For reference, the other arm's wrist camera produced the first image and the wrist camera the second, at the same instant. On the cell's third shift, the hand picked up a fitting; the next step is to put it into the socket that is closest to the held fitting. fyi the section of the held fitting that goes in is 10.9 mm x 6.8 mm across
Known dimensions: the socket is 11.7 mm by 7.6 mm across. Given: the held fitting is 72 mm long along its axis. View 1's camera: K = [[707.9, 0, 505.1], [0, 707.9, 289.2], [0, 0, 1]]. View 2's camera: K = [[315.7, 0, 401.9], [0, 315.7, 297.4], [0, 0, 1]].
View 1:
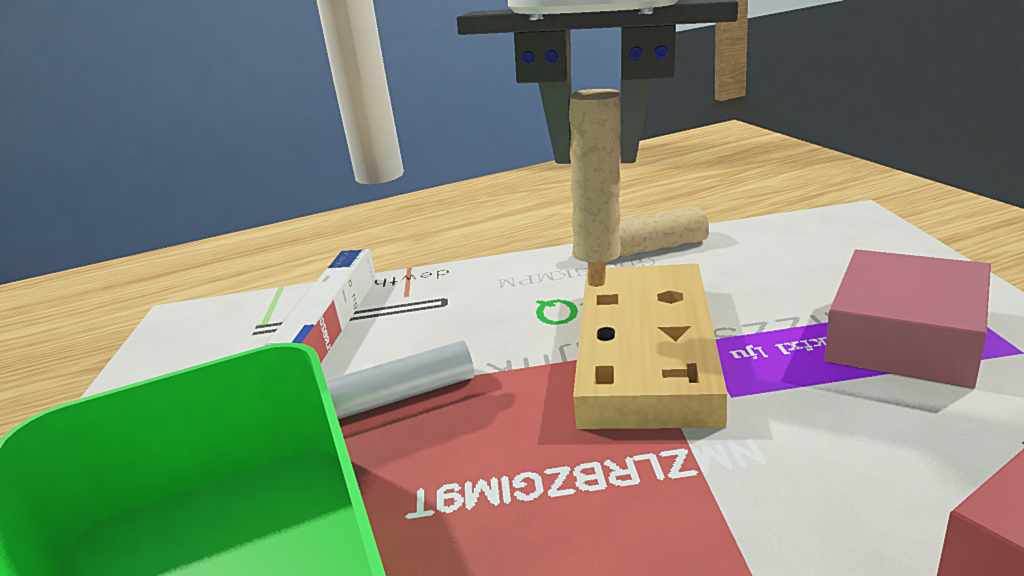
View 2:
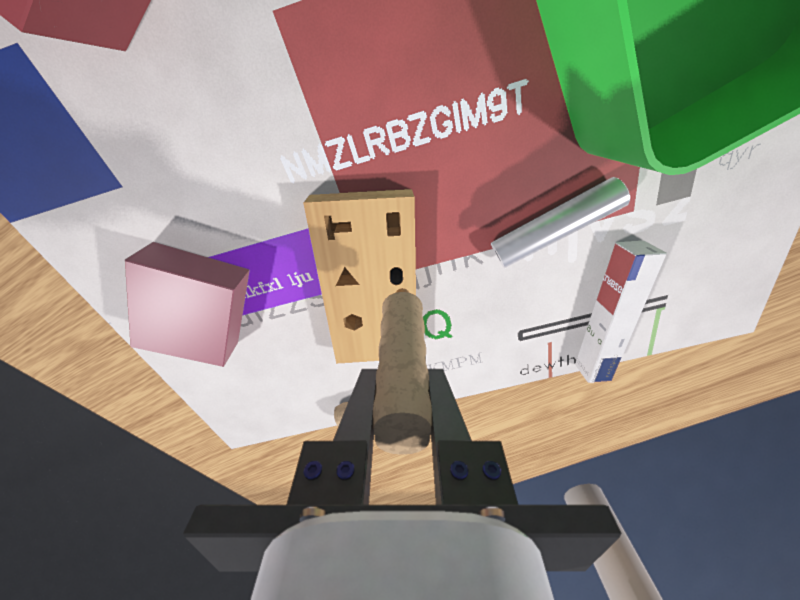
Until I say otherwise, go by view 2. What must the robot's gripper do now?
Swing the fitting's tail end 3 degrees right and 2 degrees towards the camera, pivoting on its leading end. Twist it 2 degrees counterclockwise, as seen from its tail end. Move the fitting 2.1 mm left and 2.0 mm away from the camera. Then slide it straight in.
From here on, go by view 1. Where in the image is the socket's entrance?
[605, 333]
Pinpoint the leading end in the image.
[596, 281]
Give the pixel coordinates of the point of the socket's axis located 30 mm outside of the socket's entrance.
[601, 268]
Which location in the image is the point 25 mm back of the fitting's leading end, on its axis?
[596, 221]
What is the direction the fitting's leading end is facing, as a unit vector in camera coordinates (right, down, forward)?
[0.06, 0.90, 0.42]
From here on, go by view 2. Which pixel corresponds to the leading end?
[402, 297]
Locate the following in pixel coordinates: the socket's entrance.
[396, 276]
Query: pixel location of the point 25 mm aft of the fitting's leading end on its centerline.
[402, 331]
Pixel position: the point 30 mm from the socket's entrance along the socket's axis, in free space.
[398, 306]
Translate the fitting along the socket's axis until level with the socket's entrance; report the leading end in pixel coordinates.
[399, 272]
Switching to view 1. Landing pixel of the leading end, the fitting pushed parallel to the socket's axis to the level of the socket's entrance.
[600, 336]
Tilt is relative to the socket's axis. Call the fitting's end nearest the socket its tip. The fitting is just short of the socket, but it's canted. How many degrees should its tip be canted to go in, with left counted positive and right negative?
-3°
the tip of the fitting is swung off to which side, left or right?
left
